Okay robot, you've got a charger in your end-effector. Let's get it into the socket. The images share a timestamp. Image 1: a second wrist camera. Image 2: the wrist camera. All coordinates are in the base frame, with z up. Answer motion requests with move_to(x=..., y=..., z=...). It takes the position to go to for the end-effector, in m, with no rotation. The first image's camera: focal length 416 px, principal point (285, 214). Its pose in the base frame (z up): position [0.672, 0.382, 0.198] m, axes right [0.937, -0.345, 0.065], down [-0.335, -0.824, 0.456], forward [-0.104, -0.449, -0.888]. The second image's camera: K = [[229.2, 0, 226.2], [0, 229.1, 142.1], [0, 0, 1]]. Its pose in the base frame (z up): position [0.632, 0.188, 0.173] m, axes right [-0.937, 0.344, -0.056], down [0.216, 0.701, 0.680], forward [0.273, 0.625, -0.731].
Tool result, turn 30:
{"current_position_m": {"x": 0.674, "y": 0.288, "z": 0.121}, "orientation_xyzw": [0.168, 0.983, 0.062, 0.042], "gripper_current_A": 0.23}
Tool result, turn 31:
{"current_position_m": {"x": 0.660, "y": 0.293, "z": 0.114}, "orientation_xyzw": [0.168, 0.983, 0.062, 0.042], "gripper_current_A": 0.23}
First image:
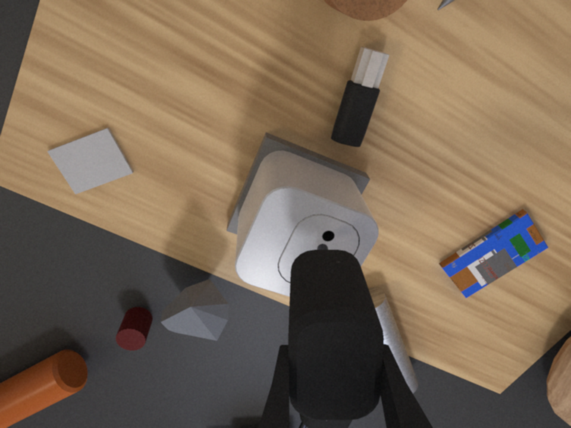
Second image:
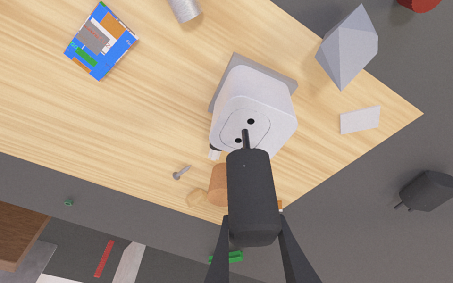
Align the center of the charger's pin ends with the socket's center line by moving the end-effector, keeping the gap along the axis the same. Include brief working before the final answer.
Now at {"x": 0.660, "y": 0.293, "z": 0.114}
Move by {"x": 0.000, "y": 0.001, "z": 0.000}
x: 0.660 + 0.000 = 0.660
y: 0.293 + 0.001 = 0.294
z: 0.114 + 0.000 = 0.114
Answer: move_to(x=0.660, y=0.294, z=0.114)

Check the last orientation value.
[0.168, 0.983, 0.062, 0.042]

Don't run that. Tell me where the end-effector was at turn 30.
{"x": 0.674, "y": 0.288, "z": 0.121}
